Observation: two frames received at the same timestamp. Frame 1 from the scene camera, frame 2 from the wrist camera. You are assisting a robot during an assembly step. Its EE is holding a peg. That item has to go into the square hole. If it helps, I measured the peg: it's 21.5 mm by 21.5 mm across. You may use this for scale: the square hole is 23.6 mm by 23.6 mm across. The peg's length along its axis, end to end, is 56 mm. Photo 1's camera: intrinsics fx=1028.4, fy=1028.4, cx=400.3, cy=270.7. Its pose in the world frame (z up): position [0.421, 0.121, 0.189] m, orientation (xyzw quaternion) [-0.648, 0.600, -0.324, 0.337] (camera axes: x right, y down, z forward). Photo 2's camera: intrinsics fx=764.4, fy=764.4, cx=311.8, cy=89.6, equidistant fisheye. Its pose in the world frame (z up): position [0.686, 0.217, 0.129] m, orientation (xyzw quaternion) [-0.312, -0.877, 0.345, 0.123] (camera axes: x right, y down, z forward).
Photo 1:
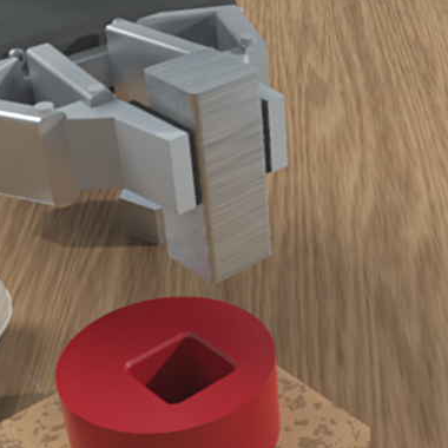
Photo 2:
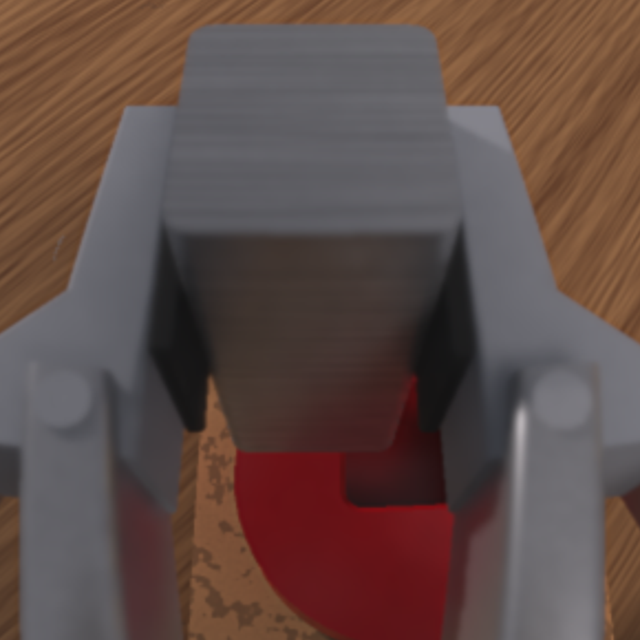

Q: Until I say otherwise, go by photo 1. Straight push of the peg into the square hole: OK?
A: No. Shift the peg 14.6 mm left and 9.6 mm to the near side. Then slide it straight in.
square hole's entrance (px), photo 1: (180, 366)
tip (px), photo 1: (220, 254)
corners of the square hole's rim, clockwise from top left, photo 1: (122, 367), (188, 331), (238, 366), (172, 405)
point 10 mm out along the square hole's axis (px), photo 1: (177, 339)
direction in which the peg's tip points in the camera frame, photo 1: [-0.02, 0.83, 0.56]
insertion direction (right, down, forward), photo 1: [-0.02, 0.83, 0.56]
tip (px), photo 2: (312, 379)
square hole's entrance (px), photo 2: (412, 440)
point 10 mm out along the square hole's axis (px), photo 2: (419, 423)
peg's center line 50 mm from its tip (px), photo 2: (312, 161)
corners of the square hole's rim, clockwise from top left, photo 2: (343, 381), (472, 377), (484, 500), (346, 506)
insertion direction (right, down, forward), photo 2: [0.00, 0.68, 0.73]
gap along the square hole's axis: 30.9 mm
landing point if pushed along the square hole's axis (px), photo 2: (312, 441)
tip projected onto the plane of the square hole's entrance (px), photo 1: (228, 340)
